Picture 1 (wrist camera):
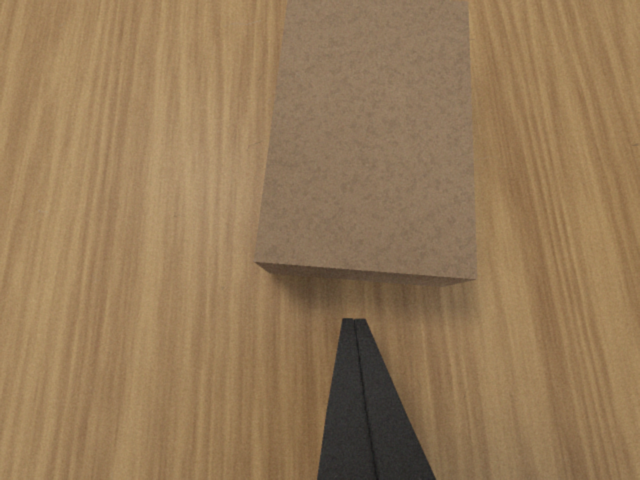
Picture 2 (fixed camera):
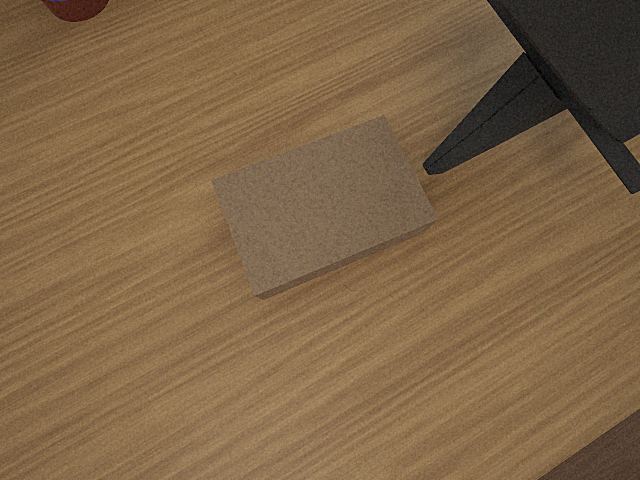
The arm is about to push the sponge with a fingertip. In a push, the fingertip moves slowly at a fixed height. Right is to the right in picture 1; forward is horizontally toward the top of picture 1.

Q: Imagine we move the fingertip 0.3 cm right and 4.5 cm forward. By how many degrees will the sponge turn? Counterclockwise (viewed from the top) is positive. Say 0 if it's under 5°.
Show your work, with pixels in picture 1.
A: The push goes from [352, 335] to [359, 205].
In picture 1, it goes mostly up.
The center of mass is at [366, 141]. Projected to the push's height, it's at [363, 151].
The push's line passes through the center of mass.
Pushing up, through the center of mass, slides it with almost no turn.
Answer: 0
